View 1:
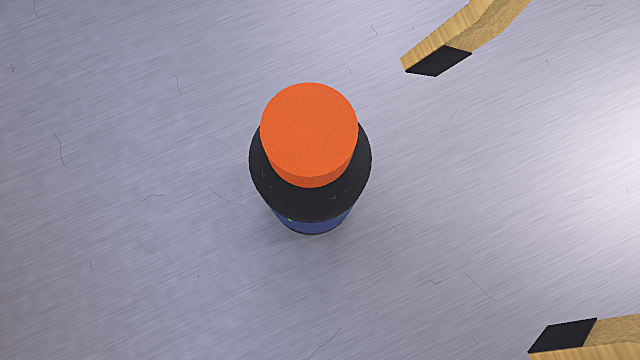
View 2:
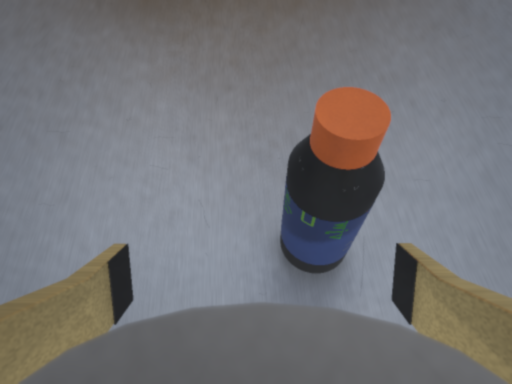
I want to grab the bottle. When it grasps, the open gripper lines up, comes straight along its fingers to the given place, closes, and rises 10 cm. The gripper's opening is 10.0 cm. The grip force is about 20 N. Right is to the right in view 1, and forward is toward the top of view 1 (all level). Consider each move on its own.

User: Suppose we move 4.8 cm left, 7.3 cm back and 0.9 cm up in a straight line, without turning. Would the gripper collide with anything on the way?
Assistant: Yes.

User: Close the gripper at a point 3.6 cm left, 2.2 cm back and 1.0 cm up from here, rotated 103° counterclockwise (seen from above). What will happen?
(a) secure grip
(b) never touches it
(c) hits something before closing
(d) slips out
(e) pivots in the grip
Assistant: a

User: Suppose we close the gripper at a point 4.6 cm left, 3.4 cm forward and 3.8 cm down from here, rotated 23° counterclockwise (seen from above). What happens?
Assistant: It slips out as the fingers close.

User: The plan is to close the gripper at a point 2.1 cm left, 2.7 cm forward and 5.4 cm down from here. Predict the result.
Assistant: The fingers miss it, and close on air.

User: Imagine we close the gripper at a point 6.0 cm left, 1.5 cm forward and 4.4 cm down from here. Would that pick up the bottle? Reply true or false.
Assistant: true

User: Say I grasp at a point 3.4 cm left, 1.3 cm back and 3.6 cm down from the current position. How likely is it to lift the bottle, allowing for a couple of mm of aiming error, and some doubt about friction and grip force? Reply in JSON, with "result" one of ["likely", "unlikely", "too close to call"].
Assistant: {"result": "unlikely"}

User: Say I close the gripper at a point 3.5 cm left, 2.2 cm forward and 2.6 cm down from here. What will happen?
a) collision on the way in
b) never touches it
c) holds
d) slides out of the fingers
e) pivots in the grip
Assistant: d

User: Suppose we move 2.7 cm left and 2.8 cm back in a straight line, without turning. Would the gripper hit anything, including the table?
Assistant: Yes

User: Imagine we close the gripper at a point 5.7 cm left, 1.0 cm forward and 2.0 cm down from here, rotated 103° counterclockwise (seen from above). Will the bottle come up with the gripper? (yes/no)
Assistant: yes

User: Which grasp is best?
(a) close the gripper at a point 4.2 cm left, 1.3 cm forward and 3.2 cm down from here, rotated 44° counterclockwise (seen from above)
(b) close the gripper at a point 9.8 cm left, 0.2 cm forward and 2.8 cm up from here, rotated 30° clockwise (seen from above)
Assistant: (a)

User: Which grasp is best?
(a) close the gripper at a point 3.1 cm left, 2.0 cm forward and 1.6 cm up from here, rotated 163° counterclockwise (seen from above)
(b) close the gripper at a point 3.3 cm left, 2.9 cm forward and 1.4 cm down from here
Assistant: (a)

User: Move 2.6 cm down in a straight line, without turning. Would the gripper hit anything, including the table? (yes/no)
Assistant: no

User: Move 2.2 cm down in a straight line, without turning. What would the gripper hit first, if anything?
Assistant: Nothing

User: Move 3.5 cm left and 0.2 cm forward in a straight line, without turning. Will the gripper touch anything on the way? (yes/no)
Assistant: no
